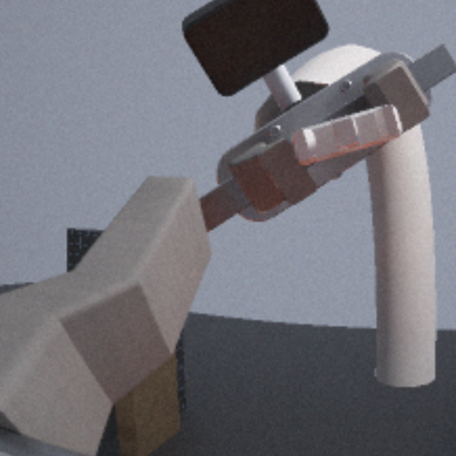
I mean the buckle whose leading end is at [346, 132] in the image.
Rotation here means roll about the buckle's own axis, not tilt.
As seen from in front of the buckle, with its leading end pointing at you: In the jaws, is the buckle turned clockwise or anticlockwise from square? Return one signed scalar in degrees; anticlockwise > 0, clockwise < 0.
-17

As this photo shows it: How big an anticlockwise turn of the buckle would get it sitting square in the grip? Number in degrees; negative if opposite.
17

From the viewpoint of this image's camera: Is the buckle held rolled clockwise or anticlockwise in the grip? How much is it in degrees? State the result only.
Clockwise, 17°

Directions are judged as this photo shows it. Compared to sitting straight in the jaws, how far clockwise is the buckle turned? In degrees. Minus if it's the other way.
17
